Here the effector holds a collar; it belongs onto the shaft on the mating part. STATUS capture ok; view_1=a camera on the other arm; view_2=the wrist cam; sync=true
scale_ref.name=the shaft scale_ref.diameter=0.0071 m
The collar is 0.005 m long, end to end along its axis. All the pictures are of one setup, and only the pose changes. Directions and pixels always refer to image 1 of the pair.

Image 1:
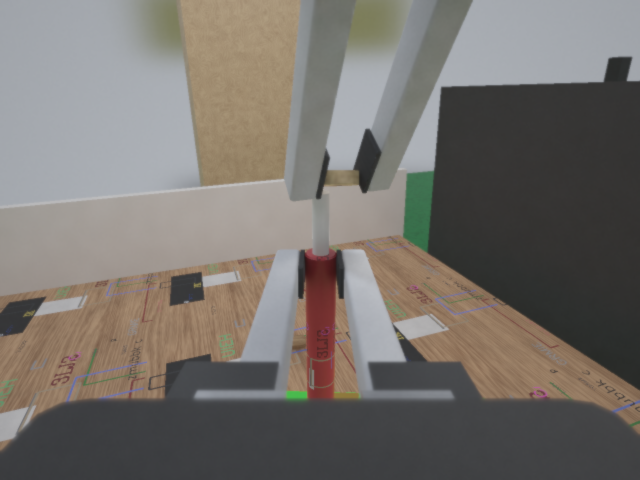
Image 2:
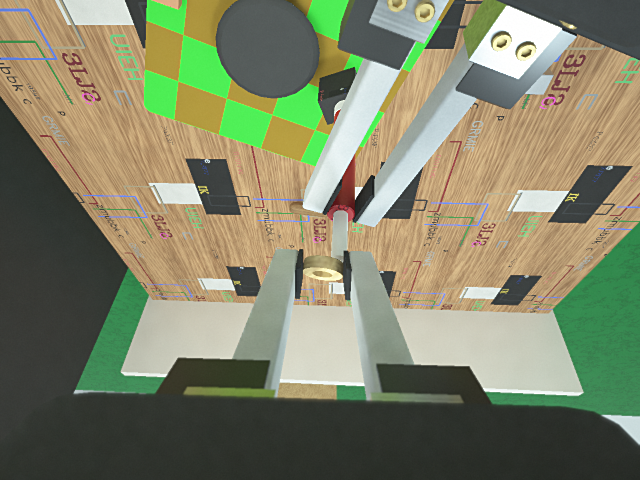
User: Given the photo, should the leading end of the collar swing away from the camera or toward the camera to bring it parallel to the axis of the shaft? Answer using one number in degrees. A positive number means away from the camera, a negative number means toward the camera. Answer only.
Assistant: 16
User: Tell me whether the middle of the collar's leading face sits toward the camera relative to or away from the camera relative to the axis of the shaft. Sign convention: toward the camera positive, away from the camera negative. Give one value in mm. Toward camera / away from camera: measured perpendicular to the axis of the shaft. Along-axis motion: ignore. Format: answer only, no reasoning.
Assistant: 0
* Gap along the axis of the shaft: 3 mm

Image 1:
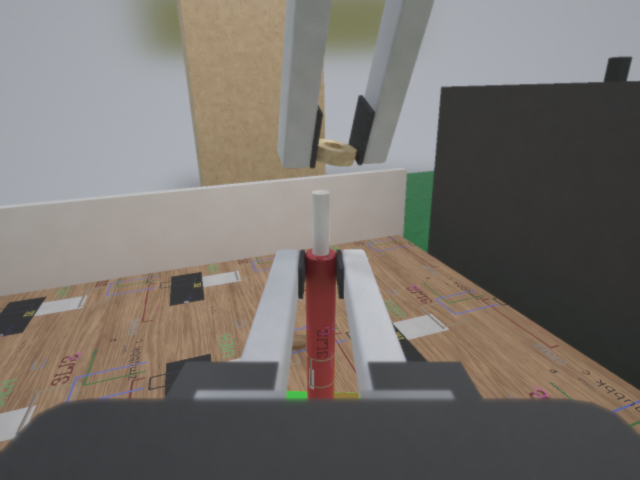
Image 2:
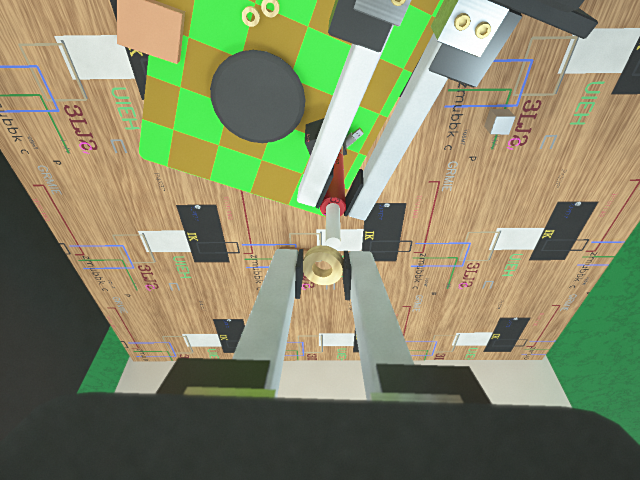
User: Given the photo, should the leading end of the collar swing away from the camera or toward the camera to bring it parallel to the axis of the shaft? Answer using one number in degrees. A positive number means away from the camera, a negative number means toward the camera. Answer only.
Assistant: -6
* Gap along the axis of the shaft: 13 mm
